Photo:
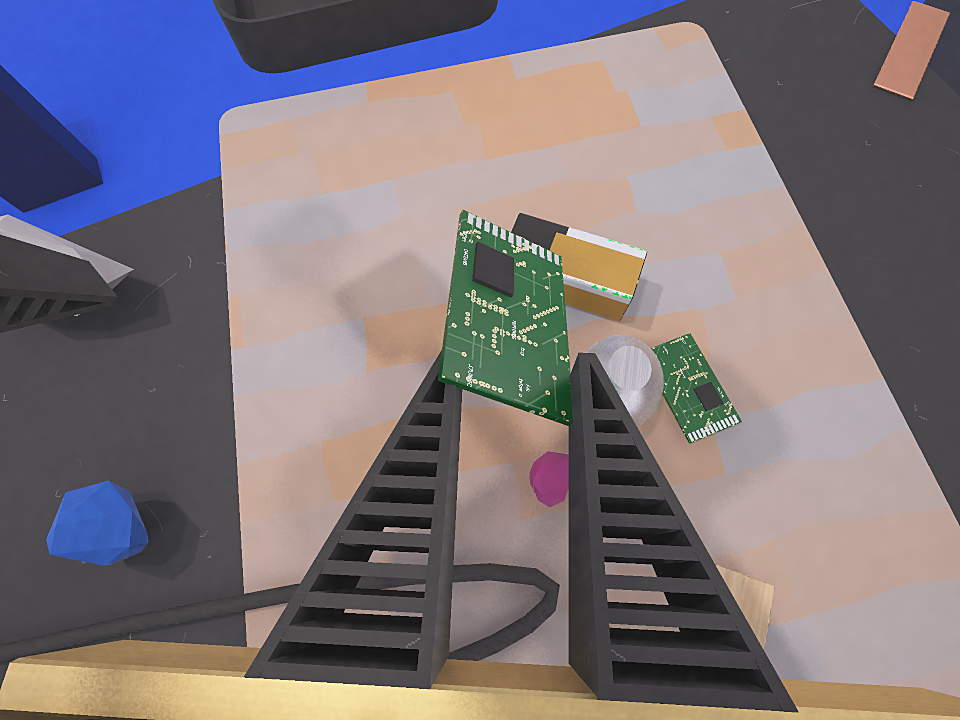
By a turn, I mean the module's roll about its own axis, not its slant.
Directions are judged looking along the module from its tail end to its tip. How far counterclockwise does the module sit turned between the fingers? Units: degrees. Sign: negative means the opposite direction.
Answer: -28
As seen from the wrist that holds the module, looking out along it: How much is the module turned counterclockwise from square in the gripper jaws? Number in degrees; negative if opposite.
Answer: -28
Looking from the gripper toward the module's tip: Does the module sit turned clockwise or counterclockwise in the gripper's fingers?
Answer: clockwise
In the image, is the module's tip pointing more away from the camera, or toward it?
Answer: away
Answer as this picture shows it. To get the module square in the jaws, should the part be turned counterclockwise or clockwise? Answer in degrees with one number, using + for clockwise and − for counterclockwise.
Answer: -28
